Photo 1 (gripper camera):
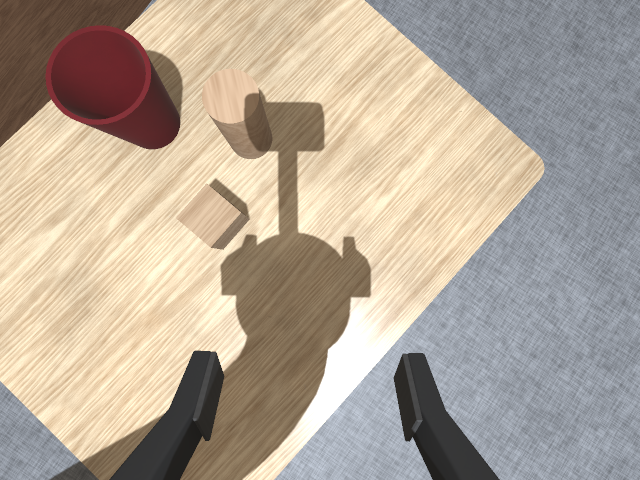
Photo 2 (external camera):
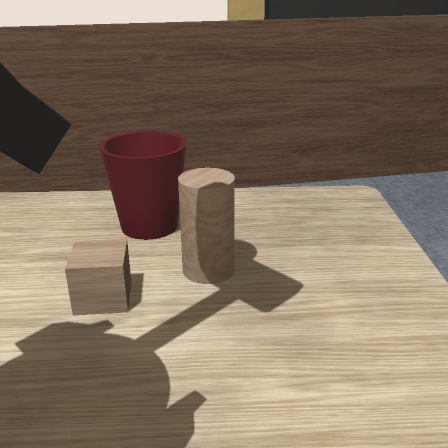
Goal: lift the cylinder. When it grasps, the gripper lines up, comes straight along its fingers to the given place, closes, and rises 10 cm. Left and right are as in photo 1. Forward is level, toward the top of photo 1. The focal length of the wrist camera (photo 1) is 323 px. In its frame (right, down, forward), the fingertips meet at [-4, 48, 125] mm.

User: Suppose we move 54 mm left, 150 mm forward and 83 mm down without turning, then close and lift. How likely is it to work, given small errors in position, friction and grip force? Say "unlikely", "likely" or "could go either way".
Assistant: likely

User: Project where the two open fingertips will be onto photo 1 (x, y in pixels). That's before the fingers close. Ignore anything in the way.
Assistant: [180, 96] and [281, 99]

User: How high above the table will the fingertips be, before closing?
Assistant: 69 mm

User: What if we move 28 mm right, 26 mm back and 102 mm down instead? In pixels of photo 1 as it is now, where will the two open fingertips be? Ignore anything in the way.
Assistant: [302, 357] and [399, 358]

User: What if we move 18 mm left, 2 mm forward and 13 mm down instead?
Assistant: [187, 349] and [347, 351]

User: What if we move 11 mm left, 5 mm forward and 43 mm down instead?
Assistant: [223, 328] and [354, 330]

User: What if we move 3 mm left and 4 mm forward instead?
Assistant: [214, 353] and [390, 354]
